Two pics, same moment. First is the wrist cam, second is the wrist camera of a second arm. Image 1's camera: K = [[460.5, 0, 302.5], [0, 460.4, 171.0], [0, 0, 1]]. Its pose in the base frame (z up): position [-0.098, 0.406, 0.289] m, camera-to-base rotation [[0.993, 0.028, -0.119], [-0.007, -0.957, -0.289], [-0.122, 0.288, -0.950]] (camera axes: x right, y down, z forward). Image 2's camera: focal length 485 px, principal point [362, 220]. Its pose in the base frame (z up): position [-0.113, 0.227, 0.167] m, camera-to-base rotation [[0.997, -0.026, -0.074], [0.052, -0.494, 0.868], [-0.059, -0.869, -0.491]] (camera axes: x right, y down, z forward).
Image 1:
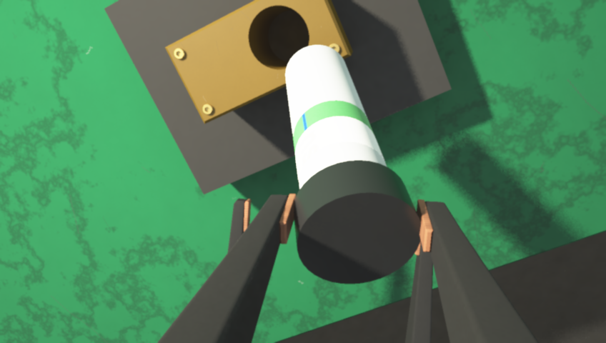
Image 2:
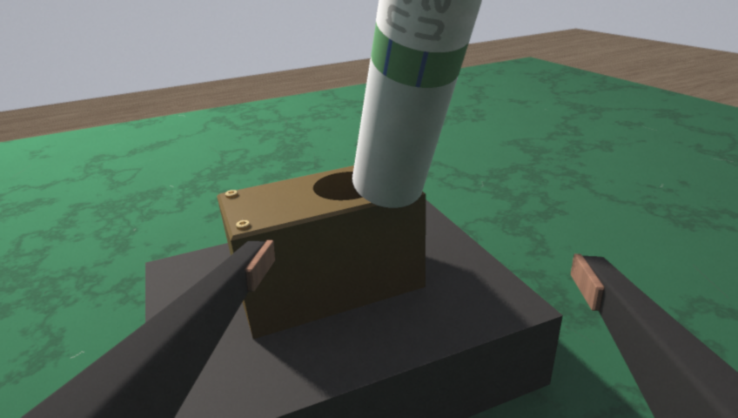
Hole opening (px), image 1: [278, 38]
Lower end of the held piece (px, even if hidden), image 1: [316, 73]
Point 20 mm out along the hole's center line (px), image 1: [269, 38]
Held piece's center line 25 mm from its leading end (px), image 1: [323, 101]
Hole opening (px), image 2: [346, 185]
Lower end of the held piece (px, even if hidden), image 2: [387, 183]
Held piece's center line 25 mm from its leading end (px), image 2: [400, 129]
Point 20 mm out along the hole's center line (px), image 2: [342, 137]
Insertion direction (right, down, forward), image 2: [0.06, 0.87, 0.49]
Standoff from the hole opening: 7 mm
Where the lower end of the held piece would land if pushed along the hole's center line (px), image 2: [388, 200]
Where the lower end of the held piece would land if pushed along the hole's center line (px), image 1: [317, 72]
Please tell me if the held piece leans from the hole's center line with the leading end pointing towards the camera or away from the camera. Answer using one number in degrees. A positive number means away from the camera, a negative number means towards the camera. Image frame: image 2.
20
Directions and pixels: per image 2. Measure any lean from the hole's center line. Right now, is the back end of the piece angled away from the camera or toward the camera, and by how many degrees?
Toward the camera, 20 degrees
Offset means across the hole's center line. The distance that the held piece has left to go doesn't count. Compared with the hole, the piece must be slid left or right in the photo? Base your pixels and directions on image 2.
Left
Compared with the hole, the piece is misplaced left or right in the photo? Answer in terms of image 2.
Right
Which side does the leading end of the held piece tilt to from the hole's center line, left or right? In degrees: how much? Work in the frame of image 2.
10 degrees left
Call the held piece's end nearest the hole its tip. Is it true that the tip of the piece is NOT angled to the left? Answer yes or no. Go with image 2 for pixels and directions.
no
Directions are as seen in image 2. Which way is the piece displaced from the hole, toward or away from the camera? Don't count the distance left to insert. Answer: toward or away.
toward
